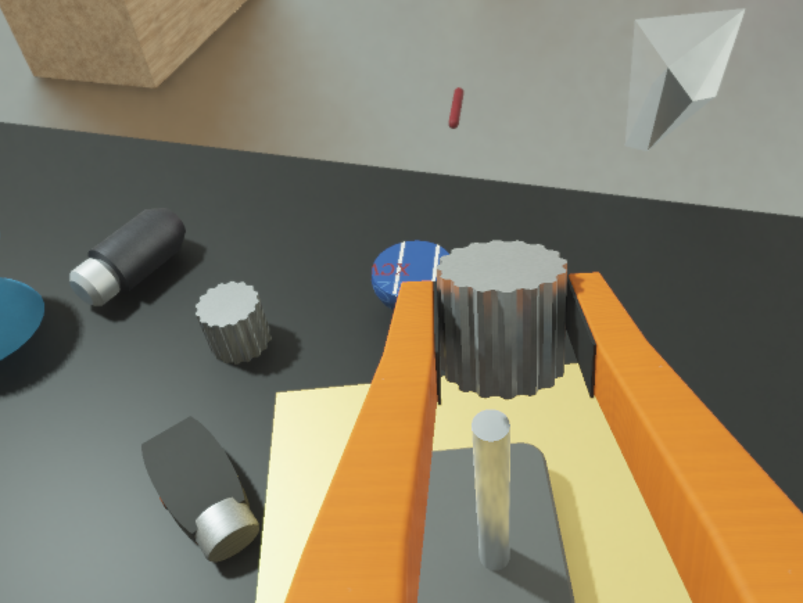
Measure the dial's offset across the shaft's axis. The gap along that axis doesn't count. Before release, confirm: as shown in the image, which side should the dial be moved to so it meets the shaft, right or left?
Left
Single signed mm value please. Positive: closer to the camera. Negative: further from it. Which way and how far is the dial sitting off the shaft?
-4.2
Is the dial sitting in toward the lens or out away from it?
out
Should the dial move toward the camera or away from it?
toward
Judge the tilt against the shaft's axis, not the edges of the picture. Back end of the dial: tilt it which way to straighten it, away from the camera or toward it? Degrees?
Toward the camera, 20°
